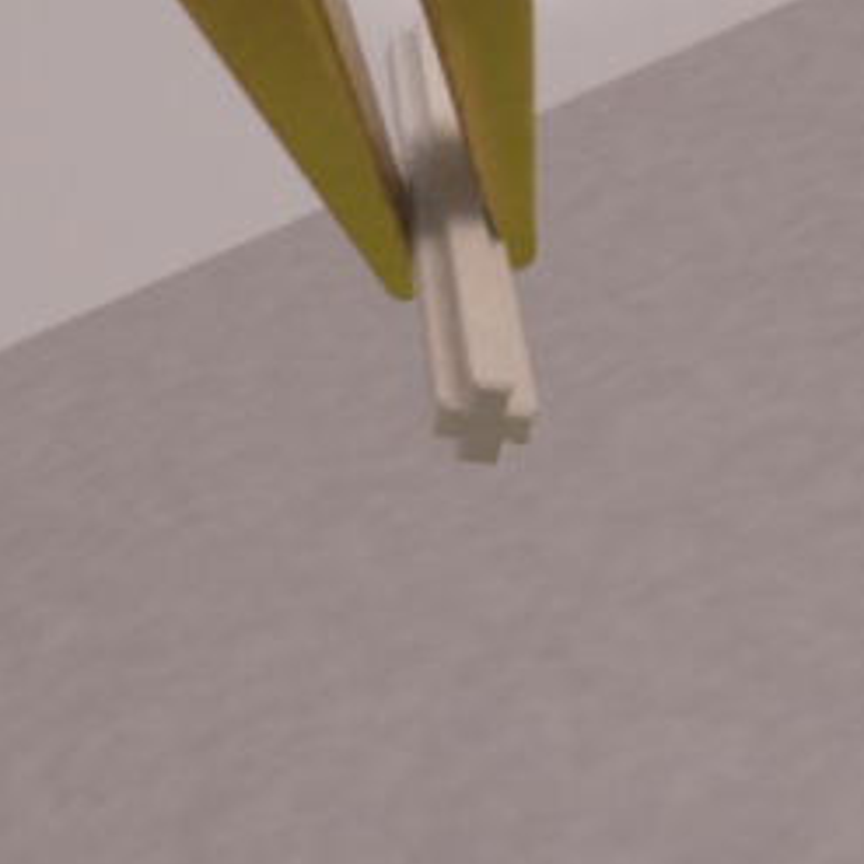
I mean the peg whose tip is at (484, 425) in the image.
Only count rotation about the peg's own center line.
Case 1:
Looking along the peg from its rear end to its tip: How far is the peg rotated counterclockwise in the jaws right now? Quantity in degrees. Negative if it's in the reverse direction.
26.0
